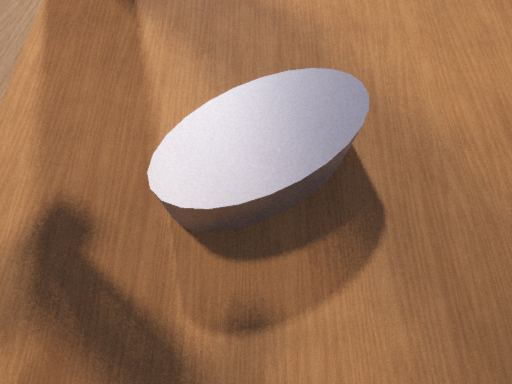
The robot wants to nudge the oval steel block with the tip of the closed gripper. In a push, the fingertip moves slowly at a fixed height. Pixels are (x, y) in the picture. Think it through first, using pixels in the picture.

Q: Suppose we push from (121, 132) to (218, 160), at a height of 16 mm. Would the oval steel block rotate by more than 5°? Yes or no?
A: Center of mass: (263, 150)
Looking along the push, its line passes 12 mm right of the center of mass.
Pushing on the right turns it counterclockwise.
Answer: Yes
